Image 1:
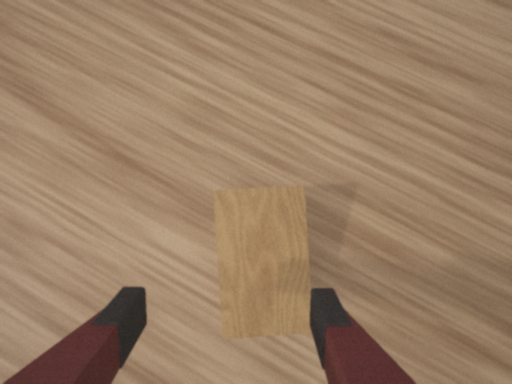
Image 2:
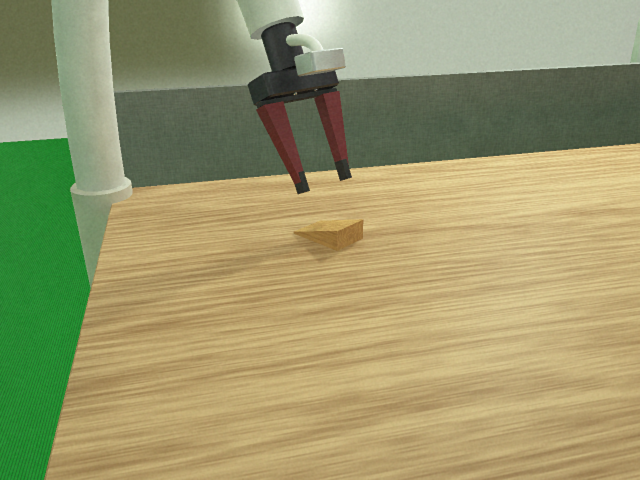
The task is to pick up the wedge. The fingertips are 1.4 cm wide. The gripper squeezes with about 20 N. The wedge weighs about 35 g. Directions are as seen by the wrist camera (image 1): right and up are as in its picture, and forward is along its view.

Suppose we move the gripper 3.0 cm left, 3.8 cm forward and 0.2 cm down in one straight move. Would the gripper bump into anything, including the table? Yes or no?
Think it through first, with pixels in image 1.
Path of the gripper's tip: (228, 306) to (176, 285)
Height above the table: 6.1 cm to 2.3 cm
Nothing is in the way.
Answer: No
